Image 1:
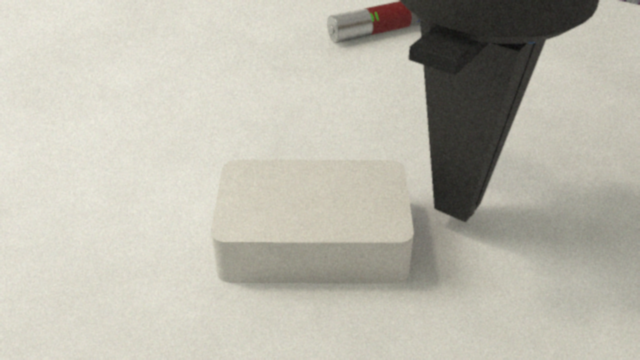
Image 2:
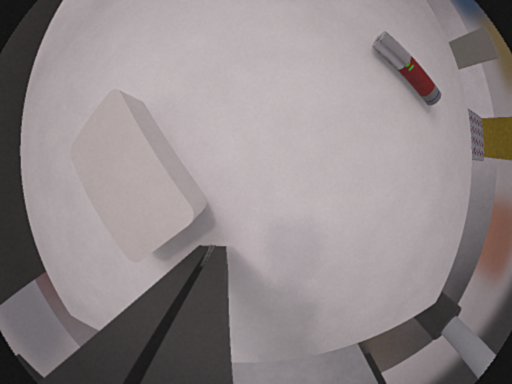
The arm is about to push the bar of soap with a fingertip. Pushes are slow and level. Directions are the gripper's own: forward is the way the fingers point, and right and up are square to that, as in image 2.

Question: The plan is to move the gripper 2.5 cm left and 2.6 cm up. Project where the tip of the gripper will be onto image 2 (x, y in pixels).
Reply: (167, 213)

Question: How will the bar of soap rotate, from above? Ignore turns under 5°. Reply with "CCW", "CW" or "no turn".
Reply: no turn

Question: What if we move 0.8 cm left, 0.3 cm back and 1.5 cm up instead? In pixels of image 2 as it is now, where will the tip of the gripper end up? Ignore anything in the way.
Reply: (196, 235)

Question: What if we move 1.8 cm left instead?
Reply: (184, 255)

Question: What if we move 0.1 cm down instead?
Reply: (214, 259)
